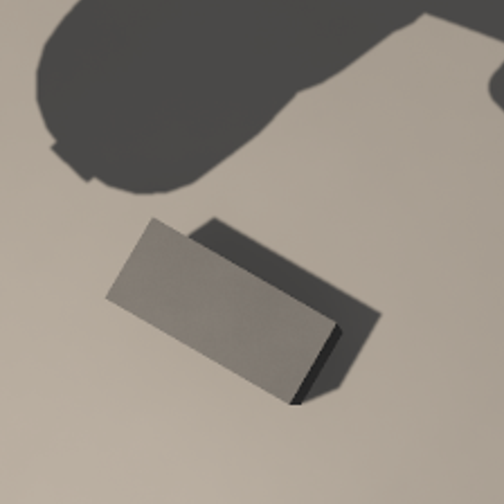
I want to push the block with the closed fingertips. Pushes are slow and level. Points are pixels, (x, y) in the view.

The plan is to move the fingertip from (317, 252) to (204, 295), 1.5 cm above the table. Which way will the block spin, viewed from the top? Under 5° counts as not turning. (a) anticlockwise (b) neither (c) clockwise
a

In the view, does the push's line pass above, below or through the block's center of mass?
Above it

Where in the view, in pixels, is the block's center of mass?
(231, 316)

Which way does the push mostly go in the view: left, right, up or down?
left
